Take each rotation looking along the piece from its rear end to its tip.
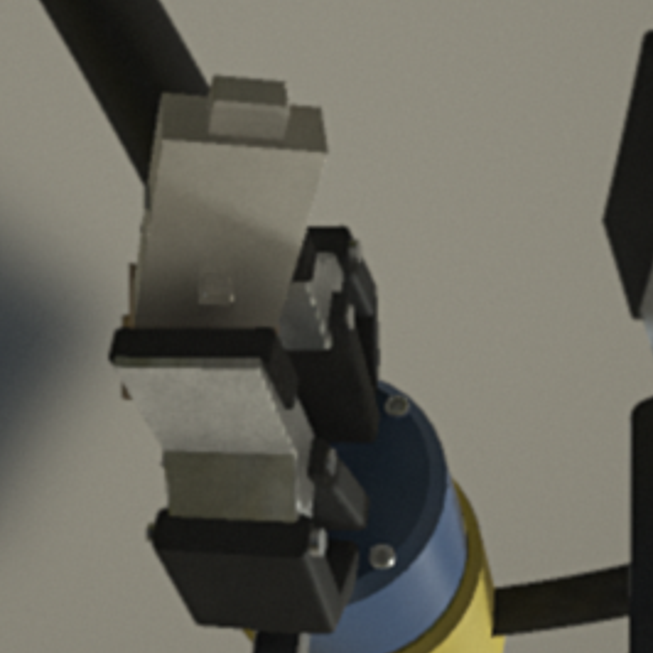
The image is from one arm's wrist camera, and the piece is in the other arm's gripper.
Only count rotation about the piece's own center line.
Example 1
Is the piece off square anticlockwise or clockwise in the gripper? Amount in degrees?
Clockwise, 11.0°
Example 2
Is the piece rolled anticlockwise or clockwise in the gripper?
Clockwise
